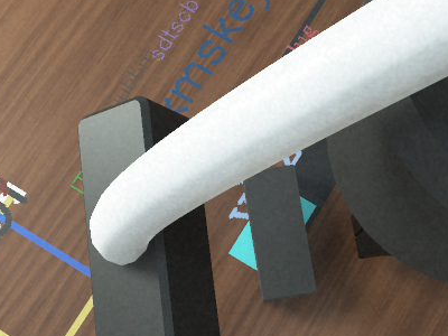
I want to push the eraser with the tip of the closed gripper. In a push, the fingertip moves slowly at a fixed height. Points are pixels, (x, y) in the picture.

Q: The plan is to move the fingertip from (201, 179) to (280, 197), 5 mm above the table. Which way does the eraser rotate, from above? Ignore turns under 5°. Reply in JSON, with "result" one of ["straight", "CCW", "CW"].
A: {"result": "CW"}
